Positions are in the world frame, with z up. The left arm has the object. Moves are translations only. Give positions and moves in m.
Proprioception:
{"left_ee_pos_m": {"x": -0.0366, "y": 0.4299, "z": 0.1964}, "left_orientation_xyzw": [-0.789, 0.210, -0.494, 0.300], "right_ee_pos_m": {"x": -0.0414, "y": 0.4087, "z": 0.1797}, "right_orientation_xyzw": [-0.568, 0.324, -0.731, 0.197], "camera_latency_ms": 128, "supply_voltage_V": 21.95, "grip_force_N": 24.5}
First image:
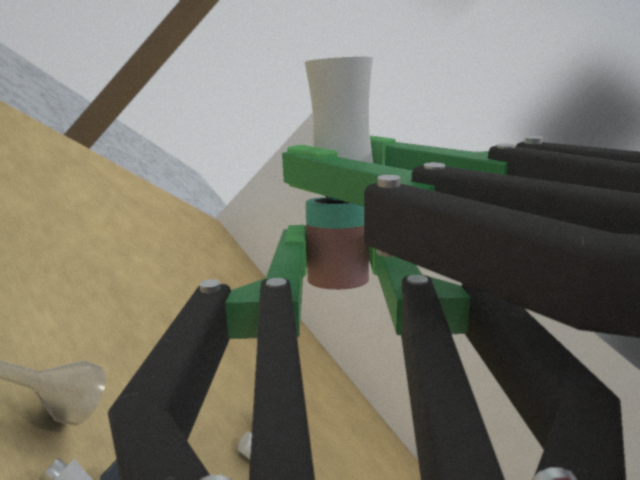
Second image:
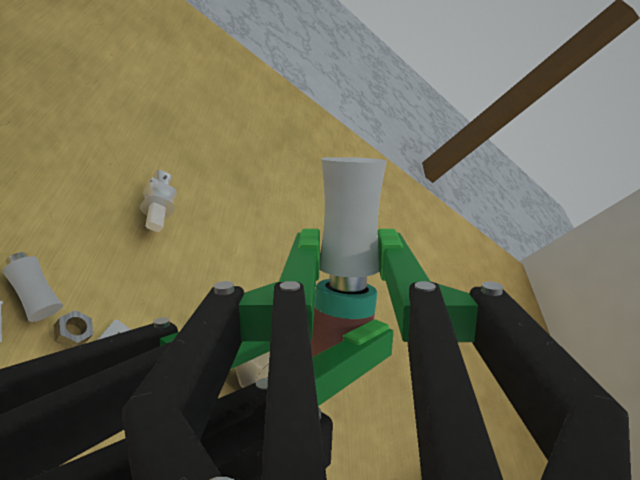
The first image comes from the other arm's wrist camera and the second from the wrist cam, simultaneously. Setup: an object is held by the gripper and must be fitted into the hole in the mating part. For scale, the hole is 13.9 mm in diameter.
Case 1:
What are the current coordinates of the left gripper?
{"x": -0.0366, "y": 0.4299, "z": 0.1964}
